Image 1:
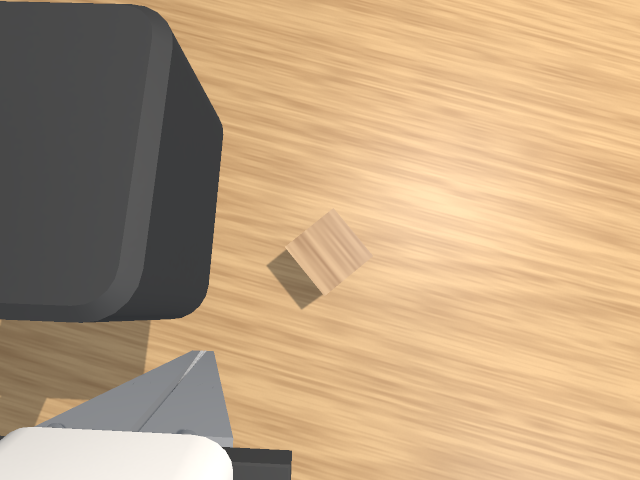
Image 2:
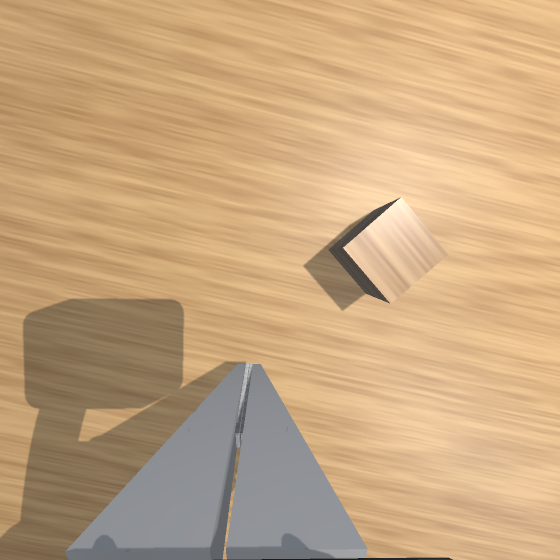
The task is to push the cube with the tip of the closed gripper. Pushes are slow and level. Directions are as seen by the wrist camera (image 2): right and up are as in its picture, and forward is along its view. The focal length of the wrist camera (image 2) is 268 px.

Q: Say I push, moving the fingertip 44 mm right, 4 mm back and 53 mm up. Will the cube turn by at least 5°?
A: Yes.

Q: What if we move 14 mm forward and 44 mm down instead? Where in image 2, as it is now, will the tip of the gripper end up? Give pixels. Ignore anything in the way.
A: (253, 455)

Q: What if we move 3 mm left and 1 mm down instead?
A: (241, 372)

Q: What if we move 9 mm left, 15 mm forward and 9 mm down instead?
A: (233, 377)
